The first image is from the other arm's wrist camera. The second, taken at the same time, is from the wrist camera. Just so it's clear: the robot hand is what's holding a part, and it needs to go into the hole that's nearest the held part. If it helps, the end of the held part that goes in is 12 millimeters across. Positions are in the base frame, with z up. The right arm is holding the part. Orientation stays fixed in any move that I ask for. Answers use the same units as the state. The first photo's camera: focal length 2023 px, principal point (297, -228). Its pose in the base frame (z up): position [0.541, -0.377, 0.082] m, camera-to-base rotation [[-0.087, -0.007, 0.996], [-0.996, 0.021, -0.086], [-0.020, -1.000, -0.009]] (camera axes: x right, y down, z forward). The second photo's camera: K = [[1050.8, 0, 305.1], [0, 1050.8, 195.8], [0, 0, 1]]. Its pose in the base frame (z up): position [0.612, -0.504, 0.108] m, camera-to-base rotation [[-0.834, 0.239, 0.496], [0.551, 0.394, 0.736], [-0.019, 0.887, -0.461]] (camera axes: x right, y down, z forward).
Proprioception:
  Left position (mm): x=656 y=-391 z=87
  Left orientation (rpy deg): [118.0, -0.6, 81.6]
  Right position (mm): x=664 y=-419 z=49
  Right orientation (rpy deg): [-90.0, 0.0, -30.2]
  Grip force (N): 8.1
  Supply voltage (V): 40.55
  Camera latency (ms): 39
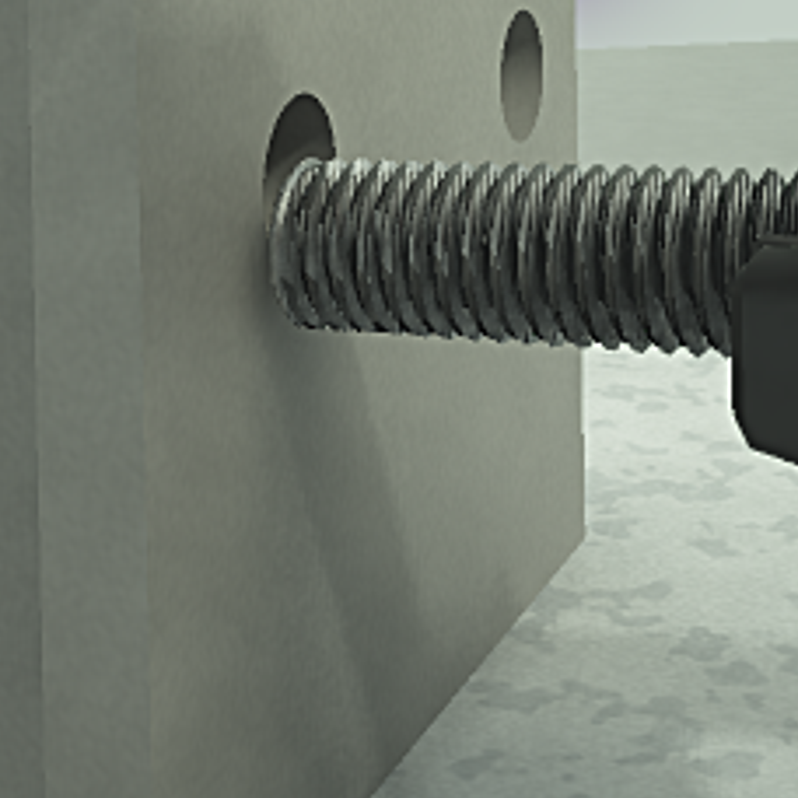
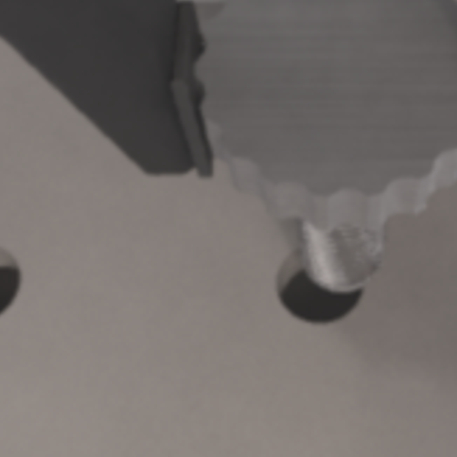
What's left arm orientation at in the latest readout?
[118.0, -0.6, 81.6]
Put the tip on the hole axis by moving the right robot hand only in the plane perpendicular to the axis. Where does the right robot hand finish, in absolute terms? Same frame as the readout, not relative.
x=667 y=-421 z=53
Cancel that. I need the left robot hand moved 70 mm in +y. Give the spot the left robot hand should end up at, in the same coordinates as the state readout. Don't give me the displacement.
x=656 y=-321 z=87
